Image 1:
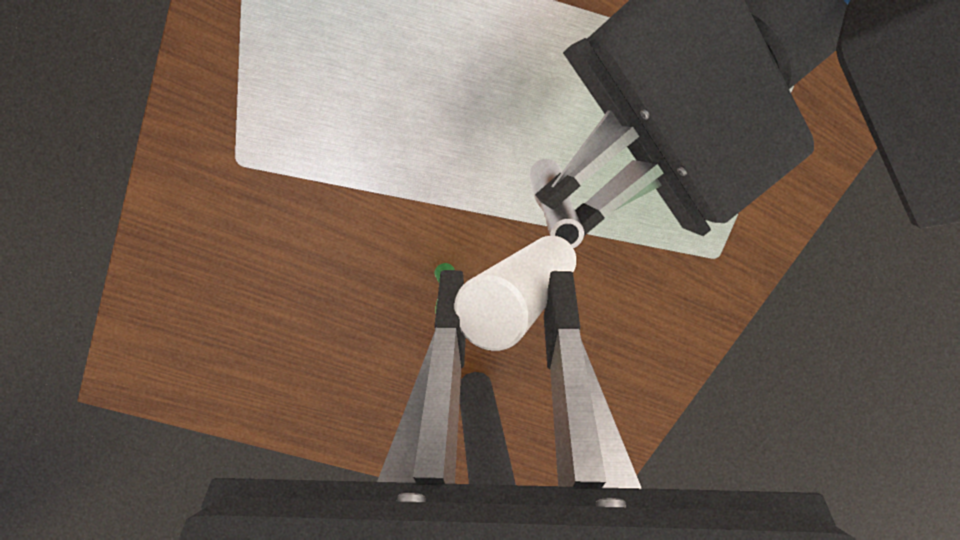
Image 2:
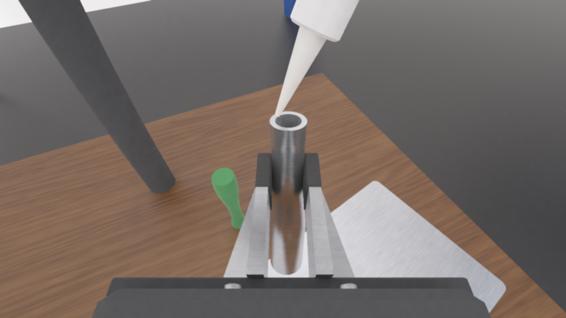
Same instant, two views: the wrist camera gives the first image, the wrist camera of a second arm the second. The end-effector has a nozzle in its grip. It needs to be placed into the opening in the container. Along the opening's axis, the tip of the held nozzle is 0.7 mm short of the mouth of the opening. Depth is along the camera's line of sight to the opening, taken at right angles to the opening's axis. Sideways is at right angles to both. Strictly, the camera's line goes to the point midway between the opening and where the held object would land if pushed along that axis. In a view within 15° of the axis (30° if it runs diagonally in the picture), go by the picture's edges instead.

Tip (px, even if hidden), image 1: (567, 246)
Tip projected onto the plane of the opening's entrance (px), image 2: (277, 116)
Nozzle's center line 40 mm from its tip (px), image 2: (320, 15)
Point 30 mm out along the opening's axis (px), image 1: (577, 262)
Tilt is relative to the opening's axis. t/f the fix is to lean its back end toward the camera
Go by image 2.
true
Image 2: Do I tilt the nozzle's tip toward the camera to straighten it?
No.
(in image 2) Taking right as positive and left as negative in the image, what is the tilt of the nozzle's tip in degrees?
-23°
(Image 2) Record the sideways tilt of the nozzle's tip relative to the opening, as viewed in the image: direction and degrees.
Left, 23°
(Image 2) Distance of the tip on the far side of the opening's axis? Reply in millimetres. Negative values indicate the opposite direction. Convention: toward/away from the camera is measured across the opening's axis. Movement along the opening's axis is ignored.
3.1
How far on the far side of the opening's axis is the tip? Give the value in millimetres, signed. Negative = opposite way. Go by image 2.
3.1
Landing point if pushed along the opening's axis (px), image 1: (567, 245)
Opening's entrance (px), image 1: (567, 234)
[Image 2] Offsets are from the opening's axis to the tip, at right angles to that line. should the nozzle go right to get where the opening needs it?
yes
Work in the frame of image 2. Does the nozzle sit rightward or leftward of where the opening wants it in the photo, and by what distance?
Leftward, 4.6 mm
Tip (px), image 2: (277, 115)
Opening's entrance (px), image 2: (288, 120)
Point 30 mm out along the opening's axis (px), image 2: (289, 44)
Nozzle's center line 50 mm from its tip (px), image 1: (543, 266)
